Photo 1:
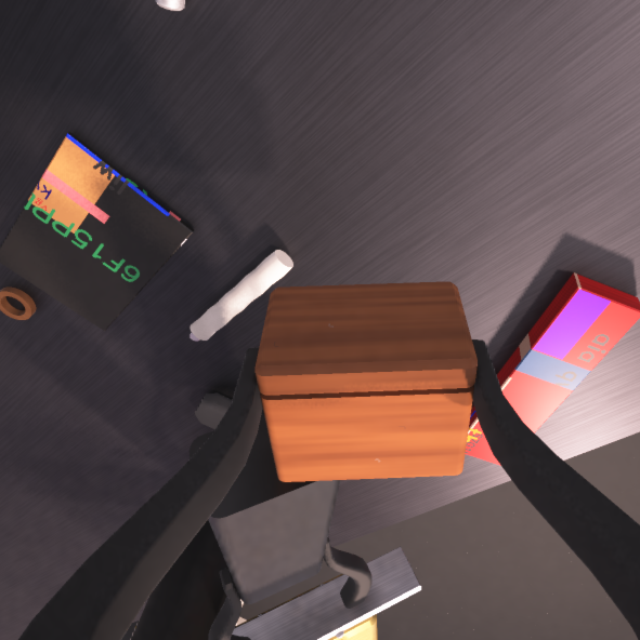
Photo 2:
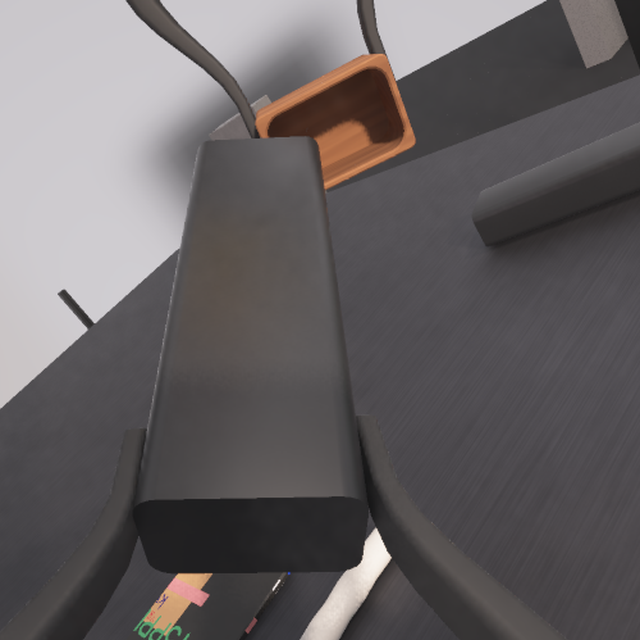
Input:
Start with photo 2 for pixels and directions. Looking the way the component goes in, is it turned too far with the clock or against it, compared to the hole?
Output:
With it

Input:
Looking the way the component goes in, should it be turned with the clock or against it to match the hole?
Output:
Against it

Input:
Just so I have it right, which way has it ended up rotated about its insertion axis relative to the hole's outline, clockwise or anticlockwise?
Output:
Clockwise

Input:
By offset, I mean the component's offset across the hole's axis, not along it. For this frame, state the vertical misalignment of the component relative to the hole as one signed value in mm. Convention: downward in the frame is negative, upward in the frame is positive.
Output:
-10.6 mm

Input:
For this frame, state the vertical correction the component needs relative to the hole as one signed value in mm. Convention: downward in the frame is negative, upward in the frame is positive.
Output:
+10.6 mm

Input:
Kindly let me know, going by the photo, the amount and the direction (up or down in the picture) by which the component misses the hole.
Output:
Down, 10.6 mm

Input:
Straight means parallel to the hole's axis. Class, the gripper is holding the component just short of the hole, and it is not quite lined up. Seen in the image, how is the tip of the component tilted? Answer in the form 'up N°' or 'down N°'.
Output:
up 17°

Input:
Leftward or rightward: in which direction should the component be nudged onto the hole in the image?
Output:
Rightward
